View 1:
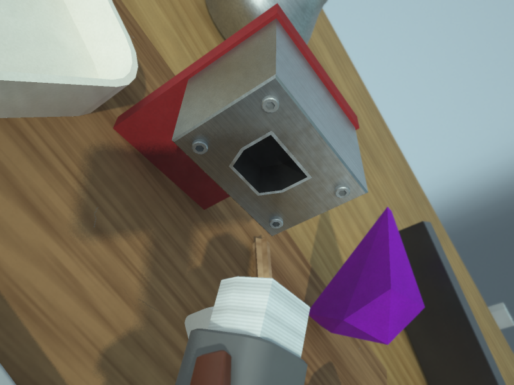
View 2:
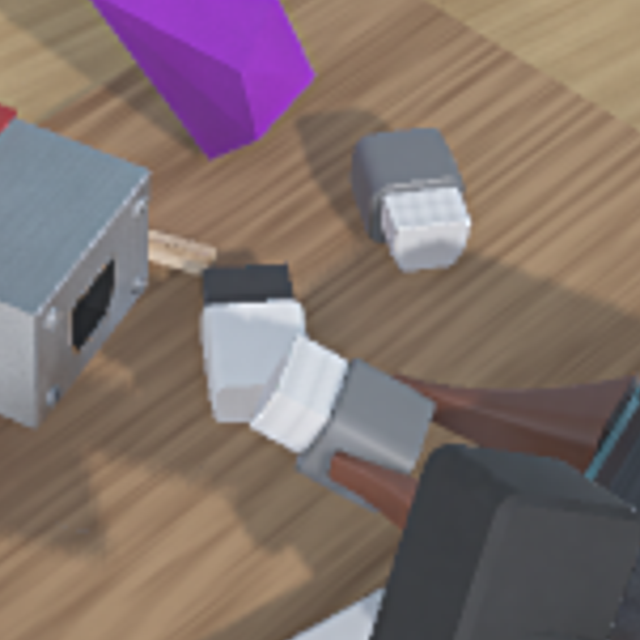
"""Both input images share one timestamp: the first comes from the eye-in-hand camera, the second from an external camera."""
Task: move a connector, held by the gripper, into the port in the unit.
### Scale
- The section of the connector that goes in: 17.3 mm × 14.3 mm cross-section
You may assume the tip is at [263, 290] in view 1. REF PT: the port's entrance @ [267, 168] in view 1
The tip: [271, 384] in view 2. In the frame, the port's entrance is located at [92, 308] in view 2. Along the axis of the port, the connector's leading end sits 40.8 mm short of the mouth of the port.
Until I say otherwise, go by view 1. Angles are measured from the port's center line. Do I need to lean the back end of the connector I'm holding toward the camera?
Yes.
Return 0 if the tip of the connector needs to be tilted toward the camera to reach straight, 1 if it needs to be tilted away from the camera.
1
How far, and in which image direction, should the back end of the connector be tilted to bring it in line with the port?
11° to the right
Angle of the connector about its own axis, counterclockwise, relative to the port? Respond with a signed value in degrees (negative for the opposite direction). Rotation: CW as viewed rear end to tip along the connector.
-8
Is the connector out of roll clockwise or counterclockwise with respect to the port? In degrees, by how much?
8° clockwise
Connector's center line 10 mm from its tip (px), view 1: [252, 337]
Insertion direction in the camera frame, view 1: [0.04, -0.68, 0.73]
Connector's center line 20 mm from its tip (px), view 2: [360, 432]
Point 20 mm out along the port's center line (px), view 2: [179, 344]
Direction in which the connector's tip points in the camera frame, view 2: [-0.88, -0.48, 0.00]
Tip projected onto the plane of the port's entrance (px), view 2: [92, 308]
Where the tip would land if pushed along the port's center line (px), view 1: [266, 168]
